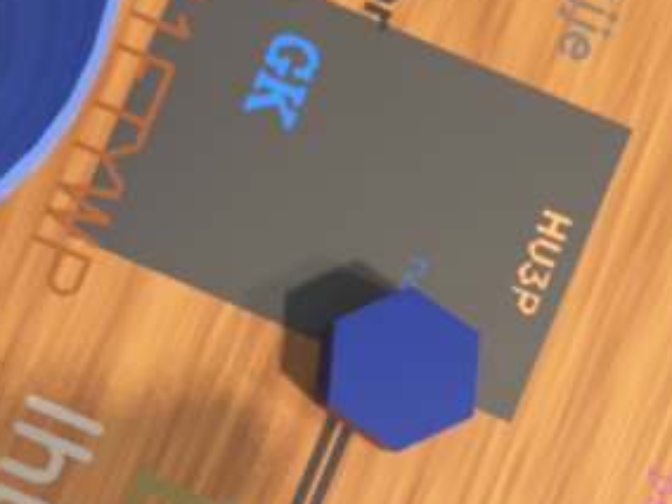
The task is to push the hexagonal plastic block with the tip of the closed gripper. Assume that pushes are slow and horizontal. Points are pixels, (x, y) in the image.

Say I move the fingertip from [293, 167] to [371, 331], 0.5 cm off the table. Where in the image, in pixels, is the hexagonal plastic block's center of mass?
[395, 369]

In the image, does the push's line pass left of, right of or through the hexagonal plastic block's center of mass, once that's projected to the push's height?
Through it

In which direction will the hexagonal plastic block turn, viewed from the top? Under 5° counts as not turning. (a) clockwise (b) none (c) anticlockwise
b
